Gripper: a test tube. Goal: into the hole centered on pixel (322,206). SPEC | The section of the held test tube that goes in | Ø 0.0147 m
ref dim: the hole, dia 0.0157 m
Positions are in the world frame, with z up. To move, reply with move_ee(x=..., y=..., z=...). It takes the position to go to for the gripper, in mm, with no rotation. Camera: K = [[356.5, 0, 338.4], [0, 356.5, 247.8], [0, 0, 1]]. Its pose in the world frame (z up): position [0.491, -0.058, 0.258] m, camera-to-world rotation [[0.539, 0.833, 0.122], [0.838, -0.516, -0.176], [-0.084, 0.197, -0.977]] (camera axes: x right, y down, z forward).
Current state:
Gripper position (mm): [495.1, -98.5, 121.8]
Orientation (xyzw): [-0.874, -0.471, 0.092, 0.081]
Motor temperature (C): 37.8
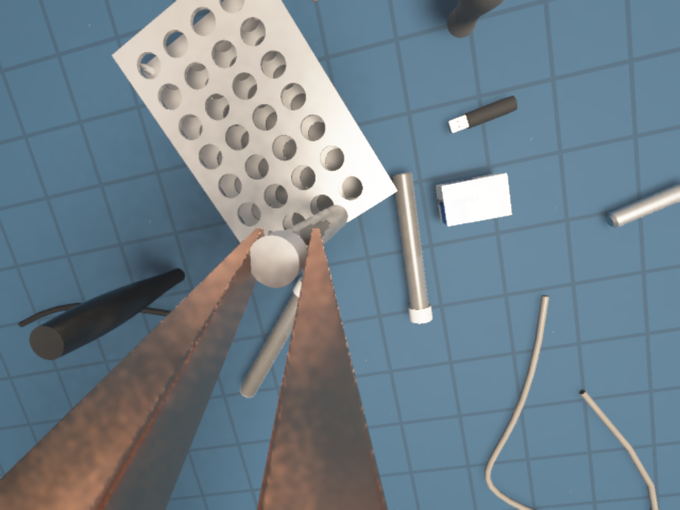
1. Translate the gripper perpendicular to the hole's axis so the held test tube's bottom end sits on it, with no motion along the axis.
move_ee(x=485.0, y=-103.5, z=121.8)
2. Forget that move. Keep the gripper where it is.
move_ee(x=495.1, y=-98.5, z=121.8)
